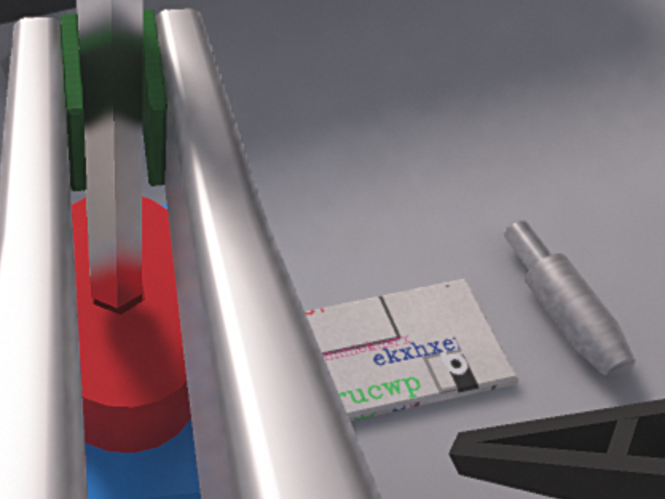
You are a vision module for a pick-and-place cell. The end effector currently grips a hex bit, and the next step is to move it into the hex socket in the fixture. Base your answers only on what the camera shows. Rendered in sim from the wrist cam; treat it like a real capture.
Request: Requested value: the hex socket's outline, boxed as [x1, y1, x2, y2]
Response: [91, 266, 144, 313]
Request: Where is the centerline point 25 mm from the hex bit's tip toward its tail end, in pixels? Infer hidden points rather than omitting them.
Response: (112, 171)
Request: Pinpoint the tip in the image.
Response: (115, 285)
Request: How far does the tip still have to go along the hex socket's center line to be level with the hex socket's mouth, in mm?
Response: 3.9 mm
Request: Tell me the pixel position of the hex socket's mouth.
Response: (117, 289)
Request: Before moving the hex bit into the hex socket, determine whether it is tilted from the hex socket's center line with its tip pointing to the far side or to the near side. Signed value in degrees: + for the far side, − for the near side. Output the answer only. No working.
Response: 1
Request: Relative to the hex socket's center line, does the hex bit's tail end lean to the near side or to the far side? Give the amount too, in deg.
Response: 1° to the near side
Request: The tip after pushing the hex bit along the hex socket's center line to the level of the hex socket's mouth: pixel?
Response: (115, 301)
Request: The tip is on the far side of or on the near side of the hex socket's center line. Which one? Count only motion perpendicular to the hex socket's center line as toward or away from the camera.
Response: Near side
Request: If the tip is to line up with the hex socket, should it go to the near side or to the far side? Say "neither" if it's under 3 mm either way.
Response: neither
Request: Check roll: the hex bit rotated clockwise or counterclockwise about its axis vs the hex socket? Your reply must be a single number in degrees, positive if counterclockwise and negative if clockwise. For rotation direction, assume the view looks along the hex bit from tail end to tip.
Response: -1
